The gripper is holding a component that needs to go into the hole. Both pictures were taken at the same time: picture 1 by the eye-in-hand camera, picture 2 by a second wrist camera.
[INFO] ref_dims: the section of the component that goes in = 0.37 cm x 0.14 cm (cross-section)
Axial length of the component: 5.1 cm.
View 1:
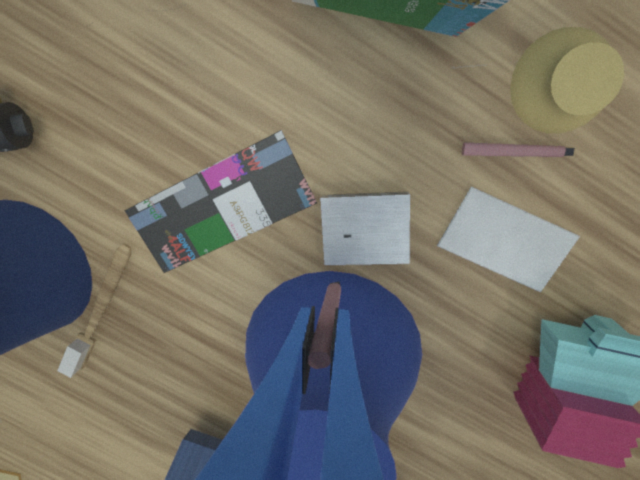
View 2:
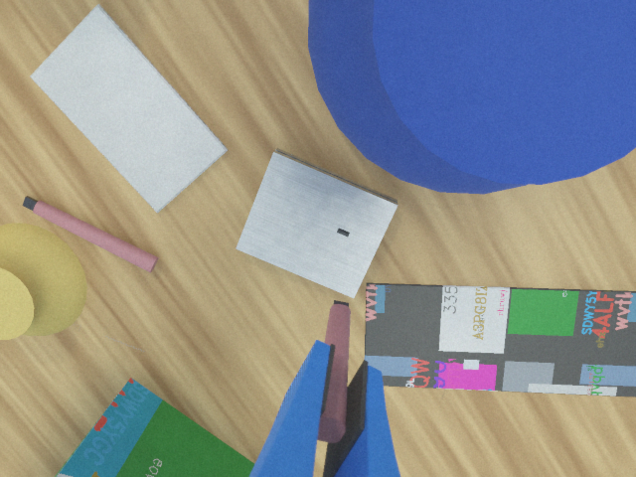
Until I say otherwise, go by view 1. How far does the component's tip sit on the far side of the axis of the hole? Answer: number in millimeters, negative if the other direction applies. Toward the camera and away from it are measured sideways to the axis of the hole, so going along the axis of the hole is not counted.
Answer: +0.6
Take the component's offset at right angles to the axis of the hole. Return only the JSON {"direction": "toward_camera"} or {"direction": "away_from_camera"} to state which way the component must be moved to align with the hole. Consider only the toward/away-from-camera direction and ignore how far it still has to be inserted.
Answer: {"direction": "toward_camera"}
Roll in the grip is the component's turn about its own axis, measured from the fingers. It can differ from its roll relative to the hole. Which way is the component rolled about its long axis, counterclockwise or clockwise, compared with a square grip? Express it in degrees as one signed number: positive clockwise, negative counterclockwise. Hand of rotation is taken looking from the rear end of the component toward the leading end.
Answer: -16
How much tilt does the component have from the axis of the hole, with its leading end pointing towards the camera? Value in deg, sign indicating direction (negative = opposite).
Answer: -1
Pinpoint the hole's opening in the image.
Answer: [347, 236]
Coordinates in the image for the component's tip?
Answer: [335, 283]
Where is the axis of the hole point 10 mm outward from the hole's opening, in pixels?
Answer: [346, 242]
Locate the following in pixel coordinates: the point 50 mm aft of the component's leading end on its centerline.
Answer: [319, 358]
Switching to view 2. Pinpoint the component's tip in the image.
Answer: [341, 303]
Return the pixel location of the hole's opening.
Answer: [343, 232]
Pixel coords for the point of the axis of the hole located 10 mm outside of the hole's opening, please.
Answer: [341, 241]
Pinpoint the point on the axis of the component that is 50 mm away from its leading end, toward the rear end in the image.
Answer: [327, 426]
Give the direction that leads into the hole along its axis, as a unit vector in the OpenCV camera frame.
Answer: [0.08, -0.31, 0.95]
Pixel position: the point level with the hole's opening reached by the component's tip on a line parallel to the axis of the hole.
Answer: [351, 235]
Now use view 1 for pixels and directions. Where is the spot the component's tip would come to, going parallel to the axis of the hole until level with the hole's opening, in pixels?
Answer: [341, 236]
